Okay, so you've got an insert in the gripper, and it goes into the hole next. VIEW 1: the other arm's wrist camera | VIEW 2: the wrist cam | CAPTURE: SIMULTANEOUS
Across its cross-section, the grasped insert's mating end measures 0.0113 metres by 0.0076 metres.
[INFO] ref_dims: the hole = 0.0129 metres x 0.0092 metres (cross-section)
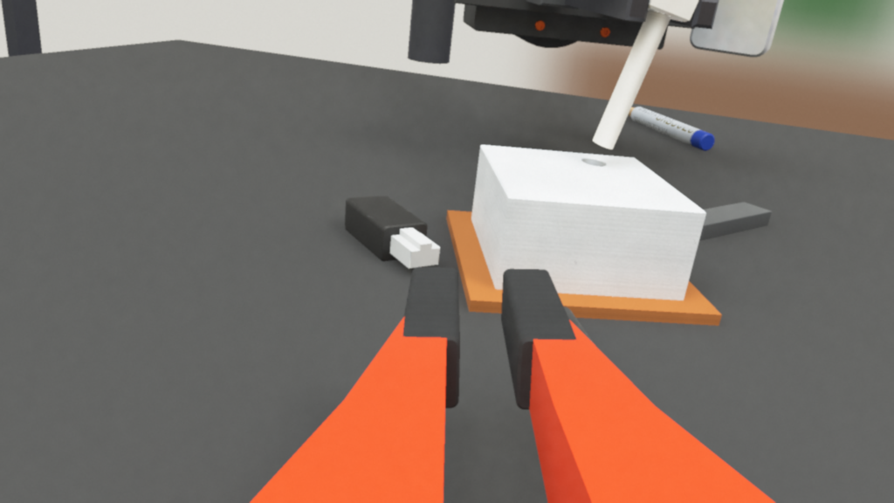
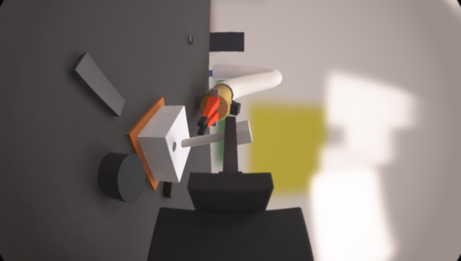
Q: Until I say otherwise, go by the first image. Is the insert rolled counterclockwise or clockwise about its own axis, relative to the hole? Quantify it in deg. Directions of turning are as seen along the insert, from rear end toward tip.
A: counterclockwise, 2°
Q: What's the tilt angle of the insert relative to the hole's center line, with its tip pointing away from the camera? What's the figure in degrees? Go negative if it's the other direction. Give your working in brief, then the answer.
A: If it were straight, the insert would be seen about 79° from end-on
It's seen about 83° from end-on
Its rear end leans 83 - 79 = 4° away from the camera, so its tip points towards the camera
Final answer: -4
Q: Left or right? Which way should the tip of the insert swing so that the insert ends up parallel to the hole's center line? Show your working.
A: Tip at [602, 144]
50 mm back along its center line: [660, 12]
If it were straight, that would be at [629, 5]
The difference has a component of 31.8 px right
At about 2.9 px/mm, that's 31.8 / 2.9 = 11.0 mm
Its rear end leans asin(11.0 / 50) = 13° that way, so its tip points left
Final answer: right
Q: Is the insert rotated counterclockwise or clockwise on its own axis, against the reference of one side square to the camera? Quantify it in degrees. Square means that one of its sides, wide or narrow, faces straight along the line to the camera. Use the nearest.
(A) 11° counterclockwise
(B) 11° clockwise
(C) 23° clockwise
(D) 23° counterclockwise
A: D
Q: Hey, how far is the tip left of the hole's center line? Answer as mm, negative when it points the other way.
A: -2.0
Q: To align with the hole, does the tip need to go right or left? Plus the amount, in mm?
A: left, 2.0 mm
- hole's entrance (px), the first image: [593, 161]
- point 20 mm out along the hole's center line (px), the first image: [603, 110]
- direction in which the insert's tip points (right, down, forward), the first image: [-0.33, 0.88, 0.34]
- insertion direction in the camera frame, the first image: [-0.10, 0.92, 0.38]
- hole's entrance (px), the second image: [174, 146]
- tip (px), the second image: [182, 143]
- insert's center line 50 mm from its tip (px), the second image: [228, 135]
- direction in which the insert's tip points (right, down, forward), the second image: [-0.97, 0.19, 0.14]
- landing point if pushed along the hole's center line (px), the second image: [175, 143]
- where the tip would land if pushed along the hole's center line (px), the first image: [598, 165]
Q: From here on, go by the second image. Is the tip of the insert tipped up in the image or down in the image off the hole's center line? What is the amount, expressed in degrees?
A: down, 10°
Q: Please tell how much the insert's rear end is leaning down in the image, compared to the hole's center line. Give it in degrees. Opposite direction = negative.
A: -10
